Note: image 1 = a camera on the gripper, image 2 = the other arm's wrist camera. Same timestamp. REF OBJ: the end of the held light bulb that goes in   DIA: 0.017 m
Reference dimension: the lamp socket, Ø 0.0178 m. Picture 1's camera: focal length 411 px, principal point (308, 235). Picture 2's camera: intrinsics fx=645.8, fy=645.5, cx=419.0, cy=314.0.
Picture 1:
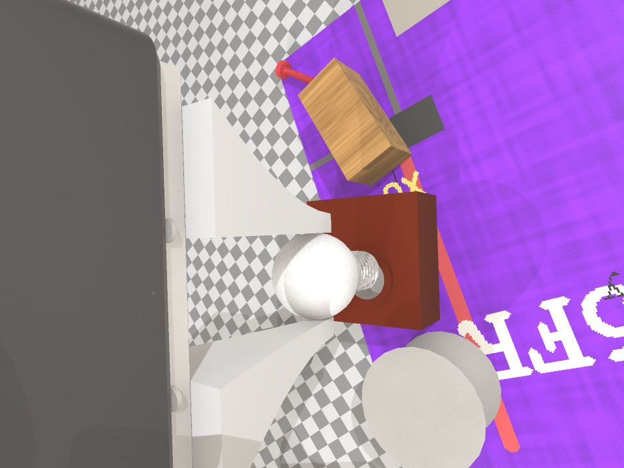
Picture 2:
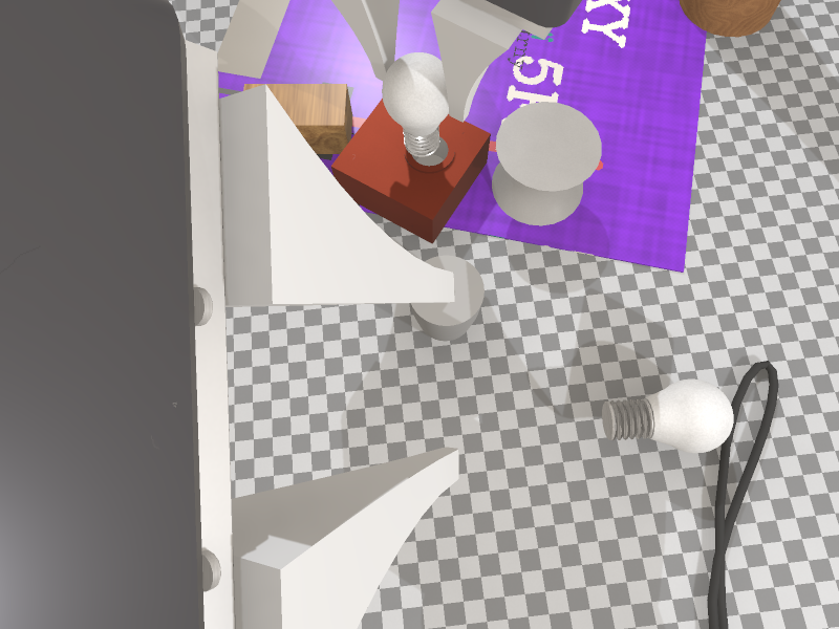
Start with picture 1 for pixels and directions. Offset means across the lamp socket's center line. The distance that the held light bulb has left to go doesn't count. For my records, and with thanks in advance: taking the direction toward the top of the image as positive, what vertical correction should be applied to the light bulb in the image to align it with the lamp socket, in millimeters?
-4.1 mm
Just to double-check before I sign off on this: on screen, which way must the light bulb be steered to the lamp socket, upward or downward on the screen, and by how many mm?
Downward, 4.1 mm
